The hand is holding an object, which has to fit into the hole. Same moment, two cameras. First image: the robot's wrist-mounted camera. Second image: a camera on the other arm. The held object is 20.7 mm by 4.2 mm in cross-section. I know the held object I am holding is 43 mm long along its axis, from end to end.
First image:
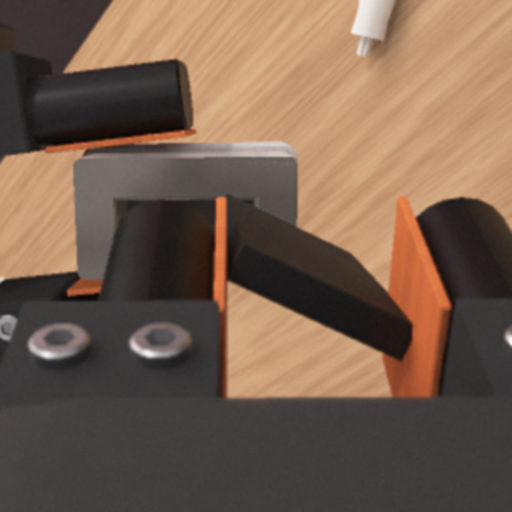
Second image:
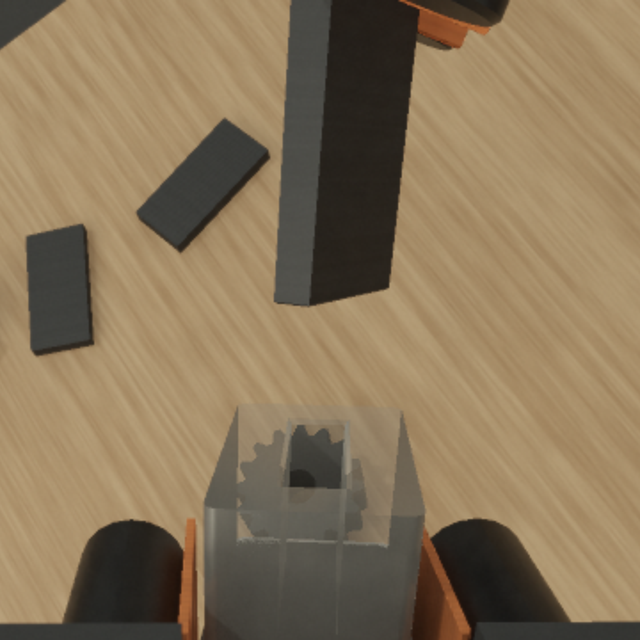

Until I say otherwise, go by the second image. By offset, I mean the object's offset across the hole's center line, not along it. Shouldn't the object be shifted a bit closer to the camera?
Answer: Yes
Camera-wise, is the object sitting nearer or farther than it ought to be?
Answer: farther
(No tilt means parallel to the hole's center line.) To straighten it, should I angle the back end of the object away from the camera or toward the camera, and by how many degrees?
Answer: Toward the camera, 2 degrees
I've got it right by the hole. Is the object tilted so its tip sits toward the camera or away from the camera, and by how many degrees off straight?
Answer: Tip toward the camera, 2°
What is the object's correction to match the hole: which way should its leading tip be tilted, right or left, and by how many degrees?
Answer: Right, 2 degrees
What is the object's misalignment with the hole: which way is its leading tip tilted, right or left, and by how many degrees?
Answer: Left, 2 degrees
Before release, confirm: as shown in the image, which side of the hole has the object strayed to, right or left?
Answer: Right
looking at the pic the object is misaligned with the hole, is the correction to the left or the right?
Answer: to the left
